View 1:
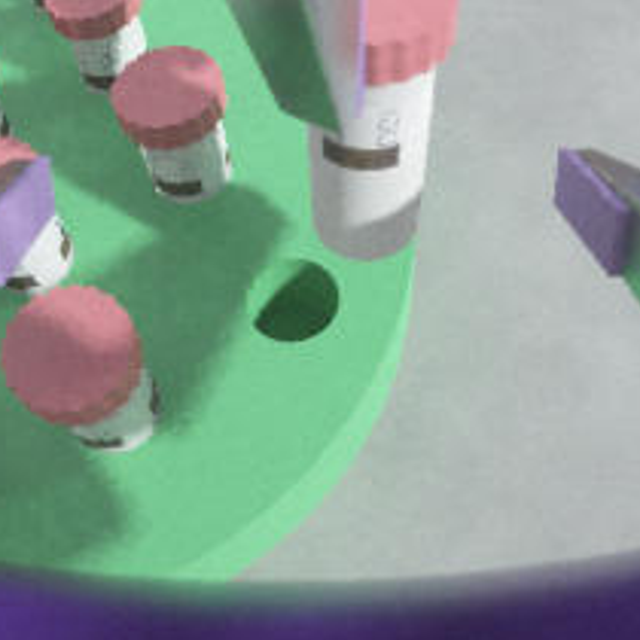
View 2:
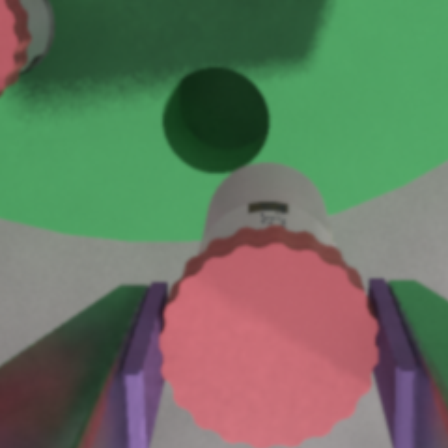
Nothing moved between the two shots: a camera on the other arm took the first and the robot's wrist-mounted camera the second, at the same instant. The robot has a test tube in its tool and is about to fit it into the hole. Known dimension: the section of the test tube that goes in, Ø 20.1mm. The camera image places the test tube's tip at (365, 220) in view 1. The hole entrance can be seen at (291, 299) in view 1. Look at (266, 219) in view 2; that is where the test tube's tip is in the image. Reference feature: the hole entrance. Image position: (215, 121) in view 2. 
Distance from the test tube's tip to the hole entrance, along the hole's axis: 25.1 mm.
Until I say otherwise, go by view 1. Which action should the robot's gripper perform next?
Swing the test tube's rear end 2 deg nearer to the camera, pivoting on its tip. Shift the test tube 16.4 mm to the left and 2.0 mm nearer to the camera. Then guide it straight in.
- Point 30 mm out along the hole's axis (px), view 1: (277, 223)
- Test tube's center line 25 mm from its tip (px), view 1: (367, 131)
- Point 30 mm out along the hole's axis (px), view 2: (197, 152)
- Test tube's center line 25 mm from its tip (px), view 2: (267, 266)
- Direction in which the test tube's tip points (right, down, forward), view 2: [0.00, -0.26, 0.97]
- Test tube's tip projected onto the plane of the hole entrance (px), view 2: (273, 184)
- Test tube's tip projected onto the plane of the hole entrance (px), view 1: (366, 283)
